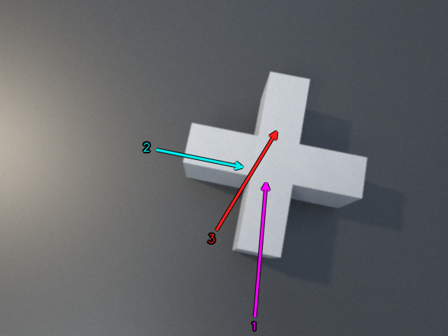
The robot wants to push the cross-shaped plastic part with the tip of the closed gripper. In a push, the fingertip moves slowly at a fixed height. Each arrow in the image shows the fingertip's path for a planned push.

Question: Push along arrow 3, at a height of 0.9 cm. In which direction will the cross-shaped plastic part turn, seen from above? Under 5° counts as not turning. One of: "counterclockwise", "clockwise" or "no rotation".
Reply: clockwise

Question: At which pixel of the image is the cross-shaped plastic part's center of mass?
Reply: [269, 168]

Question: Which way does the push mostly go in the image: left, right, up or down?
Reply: up
